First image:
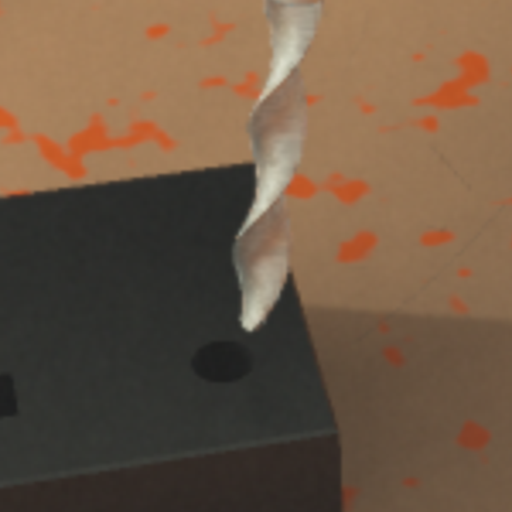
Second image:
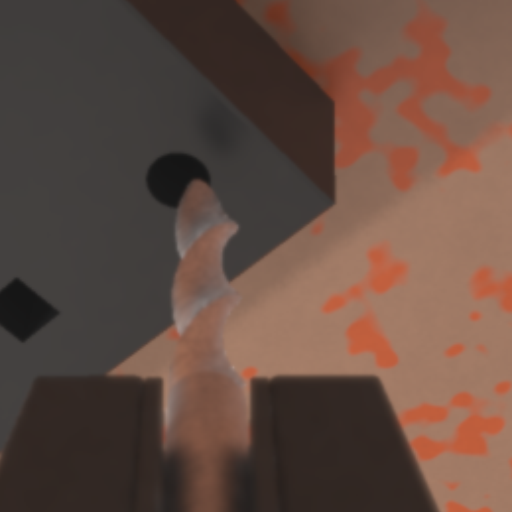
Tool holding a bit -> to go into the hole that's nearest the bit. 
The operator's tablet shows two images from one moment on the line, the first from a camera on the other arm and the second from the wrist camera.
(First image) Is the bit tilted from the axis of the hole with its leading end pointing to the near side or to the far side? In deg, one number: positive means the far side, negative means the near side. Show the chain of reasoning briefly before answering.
Leading end at (254, 314)
20 mm back along its center line: (279, 116)
If it were straight, that would be at (242, 130)
The difference has a component of 15.1 px to the far side
At about 7.44 px/mm, that's 15.1 / 7.44 = 2.0 mm
Its back end leans asin(2.0 / 20) = 6° that way, so its leading end points to the near side
So: -6
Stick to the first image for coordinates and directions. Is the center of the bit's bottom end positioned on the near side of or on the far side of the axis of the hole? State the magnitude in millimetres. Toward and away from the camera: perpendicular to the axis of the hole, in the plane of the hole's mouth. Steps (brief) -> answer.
The first image: leading end at (254, 314), hole at (223, 361)
The second image: leading end at (206, 205), hole at (178, 181)
Let g be the gap along the axis, d the offset away from the first image's camera, and s the offset to the right in the first image
s ≈ 3.0 mm
In the first image it looks 3.8 mm out along the axis: 0.74 g + 0.67 d - 0.01 s = 3.8
In the second image it looks 1.6 mm out along the axis: 0.53 g - 0.6 d - 0.6 s = 1.6
Solving: g = 5.7 mm, d = -0.6 mm
So: Near side, 0.6 mm
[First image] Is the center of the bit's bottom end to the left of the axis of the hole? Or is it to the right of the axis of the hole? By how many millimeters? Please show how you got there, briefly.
Leading end at (254, 314), hole at (223, 361)
Gap along the axis ≈ 5.8 mm
Pushed straight in, it lands at (257, 364)
Its miss has a component of 34.5 px right
Scale that way ≈ 11.42 px/mm
Offset = 34.5 / 11.42 = 3.0 mm
So: Right, 3.0 mm
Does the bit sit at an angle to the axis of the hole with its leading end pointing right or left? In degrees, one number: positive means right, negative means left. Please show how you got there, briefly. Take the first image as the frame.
Leading end at (254, 314)
20 mm back along its center line: (279, 116)
If it were straight, that would be at (242, 130)
The difference has a component of 38.1 px right
At about 12.27 px/mm, that's 38.1 / 12.27 = 3.1 mm
Its back end leans asin(3.1 / 20) = 9° that way, so its leading end points left
So: -9
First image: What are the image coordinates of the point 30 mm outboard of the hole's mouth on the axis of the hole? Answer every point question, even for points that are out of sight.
(201, 86)
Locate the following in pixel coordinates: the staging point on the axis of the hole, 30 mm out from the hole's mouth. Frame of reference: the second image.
(144, 410)
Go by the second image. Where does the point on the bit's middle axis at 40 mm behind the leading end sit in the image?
(206, 478)
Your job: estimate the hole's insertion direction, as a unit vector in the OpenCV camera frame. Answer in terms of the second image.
[0.08, -0.67, 0.74]
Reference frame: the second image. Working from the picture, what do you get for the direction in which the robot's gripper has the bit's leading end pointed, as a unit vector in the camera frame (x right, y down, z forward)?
[0.02, -0.53, 0.85]
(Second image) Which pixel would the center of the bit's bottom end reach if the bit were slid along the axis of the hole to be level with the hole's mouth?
(211, 168)
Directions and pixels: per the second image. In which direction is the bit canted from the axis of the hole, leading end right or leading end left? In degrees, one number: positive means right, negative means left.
-2
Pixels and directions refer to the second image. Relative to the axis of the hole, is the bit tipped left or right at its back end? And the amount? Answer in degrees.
Right, 2°
